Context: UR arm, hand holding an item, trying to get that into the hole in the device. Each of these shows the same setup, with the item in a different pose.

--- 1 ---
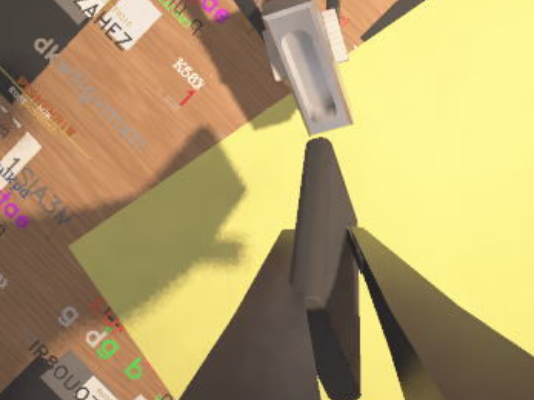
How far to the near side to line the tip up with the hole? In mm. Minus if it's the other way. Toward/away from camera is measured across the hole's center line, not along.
14.7
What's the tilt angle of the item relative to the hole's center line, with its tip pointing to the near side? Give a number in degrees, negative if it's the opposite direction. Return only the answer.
1

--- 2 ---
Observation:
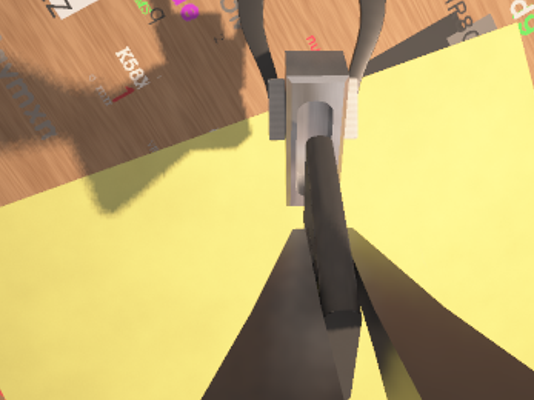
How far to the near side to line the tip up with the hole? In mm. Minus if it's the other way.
0.0
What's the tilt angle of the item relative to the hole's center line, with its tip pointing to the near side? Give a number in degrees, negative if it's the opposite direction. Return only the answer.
0

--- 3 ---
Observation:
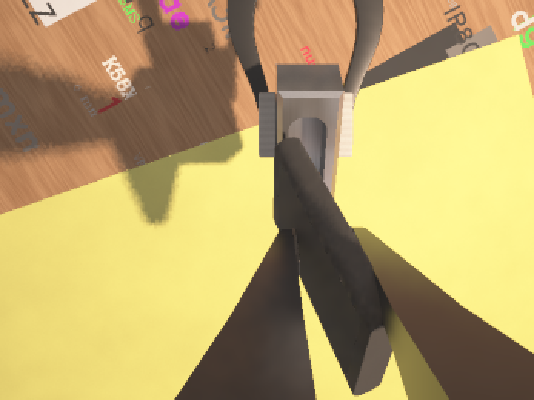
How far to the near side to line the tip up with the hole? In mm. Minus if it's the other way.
-1.4
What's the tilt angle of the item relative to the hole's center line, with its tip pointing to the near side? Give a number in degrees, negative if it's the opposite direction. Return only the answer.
9

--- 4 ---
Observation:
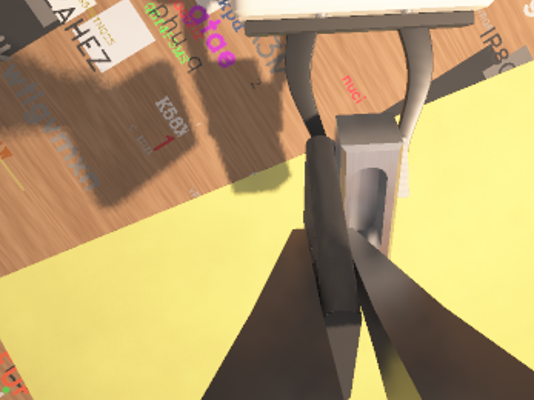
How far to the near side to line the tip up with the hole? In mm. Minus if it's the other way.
-25.1
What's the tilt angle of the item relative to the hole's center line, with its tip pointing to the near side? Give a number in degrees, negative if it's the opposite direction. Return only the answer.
0

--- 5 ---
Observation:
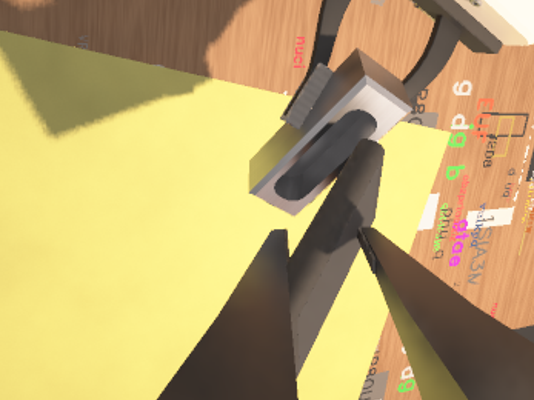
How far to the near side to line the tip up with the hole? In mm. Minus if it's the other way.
10.9
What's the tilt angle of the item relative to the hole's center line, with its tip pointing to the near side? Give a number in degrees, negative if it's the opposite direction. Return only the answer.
2

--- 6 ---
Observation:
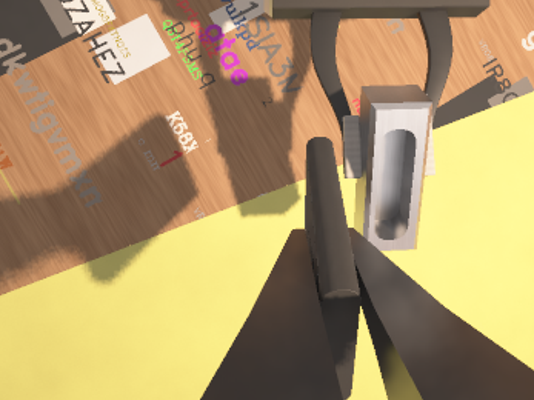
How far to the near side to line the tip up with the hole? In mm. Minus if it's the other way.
-14.1
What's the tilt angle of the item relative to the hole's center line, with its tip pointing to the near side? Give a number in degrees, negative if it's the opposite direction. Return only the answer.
6

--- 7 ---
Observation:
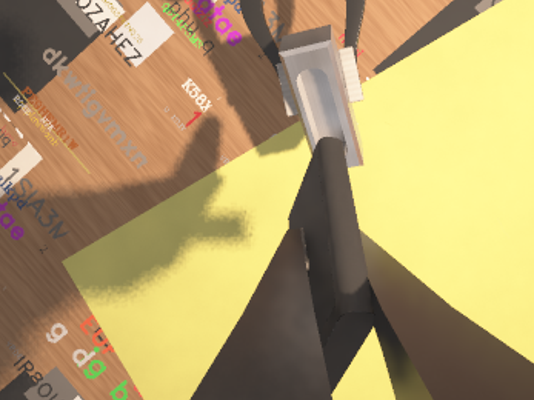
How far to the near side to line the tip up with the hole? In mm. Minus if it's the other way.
0.8
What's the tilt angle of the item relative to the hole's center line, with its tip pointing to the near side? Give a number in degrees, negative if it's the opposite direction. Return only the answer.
5

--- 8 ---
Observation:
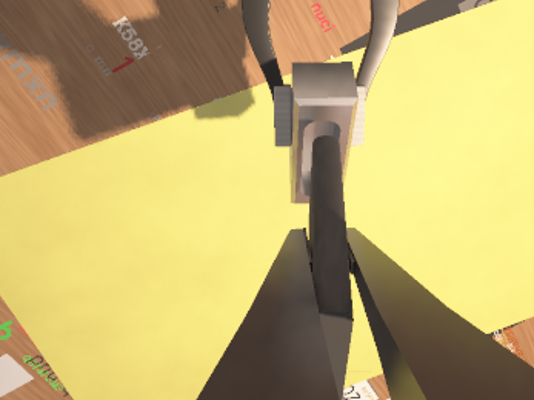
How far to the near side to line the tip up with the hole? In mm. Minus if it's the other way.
-7.3
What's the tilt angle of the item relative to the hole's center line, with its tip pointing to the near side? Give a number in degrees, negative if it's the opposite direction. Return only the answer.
-12
